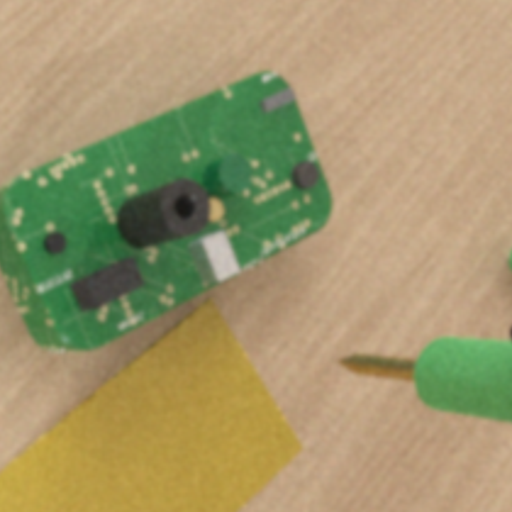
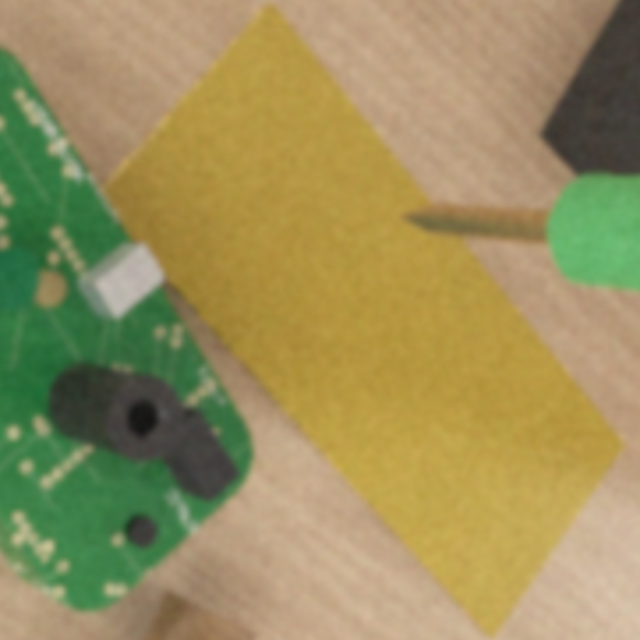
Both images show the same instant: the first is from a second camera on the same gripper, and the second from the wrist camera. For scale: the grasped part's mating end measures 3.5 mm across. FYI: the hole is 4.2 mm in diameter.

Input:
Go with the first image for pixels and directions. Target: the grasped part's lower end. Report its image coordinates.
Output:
(338, 361)

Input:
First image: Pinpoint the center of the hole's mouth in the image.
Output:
(186, 207)

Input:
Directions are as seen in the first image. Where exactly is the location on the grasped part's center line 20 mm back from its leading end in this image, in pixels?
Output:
(421, 371)

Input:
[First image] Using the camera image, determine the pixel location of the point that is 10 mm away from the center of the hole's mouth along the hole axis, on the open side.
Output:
(218, 196)

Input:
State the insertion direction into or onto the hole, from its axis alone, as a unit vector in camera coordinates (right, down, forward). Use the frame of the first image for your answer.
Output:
[-0.41, 0.00, 0.91]

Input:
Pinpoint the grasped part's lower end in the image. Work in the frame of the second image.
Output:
(401, 216)

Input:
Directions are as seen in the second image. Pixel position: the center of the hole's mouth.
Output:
(145, 418)

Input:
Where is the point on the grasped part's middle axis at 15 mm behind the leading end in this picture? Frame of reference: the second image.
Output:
(507, 224)

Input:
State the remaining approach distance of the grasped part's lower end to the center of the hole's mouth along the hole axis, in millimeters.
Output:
16.3 mm

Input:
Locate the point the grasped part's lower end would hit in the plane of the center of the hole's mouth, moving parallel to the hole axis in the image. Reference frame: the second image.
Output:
(316, 218)

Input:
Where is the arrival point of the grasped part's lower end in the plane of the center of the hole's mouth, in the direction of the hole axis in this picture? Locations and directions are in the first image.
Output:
(278, 363)

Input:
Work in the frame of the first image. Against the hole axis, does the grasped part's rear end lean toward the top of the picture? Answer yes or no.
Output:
No

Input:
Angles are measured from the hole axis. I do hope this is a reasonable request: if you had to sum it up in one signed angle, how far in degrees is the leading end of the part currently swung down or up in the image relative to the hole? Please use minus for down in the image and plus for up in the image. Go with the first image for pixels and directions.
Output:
+5°

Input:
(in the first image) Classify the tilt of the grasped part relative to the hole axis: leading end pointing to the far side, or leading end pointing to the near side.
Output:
Far side

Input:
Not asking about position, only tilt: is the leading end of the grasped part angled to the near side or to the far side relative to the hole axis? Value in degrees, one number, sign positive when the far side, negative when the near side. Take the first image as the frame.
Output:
5

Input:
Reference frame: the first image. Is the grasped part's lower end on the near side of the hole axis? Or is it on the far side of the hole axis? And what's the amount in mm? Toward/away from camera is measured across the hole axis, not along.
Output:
14.0 mm to the far side

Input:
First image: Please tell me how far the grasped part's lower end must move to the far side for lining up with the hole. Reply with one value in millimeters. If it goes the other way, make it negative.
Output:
-14.0
